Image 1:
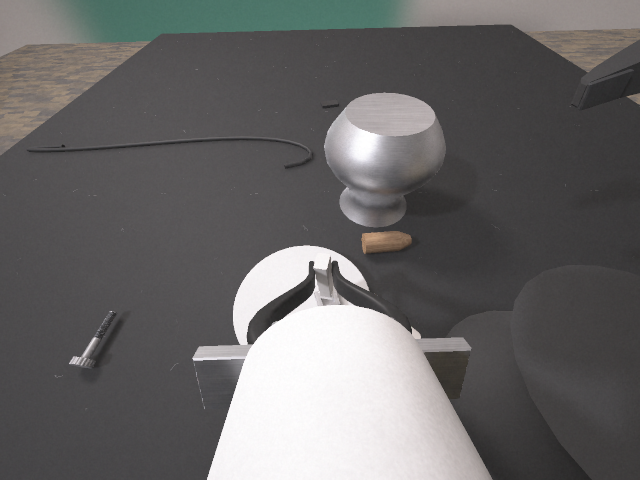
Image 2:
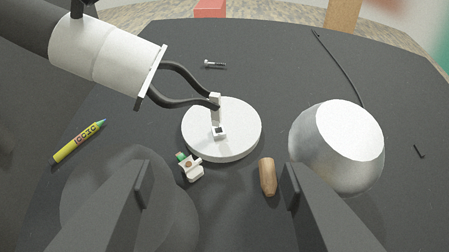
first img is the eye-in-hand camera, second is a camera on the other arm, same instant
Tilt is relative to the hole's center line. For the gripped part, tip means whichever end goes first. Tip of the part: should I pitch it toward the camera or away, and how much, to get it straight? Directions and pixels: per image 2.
Away, 4°

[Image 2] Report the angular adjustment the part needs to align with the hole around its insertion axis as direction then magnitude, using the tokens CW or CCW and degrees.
CCW 31

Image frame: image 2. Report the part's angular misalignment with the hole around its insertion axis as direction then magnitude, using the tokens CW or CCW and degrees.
CW 31

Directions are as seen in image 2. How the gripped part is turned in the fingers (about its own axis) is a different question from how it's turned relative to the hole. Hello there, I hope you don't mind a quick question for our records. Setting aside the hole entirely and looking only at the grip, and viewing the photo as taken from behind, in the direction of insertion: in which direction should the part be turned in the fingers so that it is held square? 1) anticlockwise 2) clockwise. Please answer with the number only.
1

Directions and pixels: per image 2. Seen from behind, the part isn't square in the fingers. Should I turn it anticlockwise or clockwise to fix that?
anticlockwise

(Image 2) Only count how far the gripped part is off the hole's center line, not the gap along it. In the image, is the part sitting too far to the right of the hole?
No
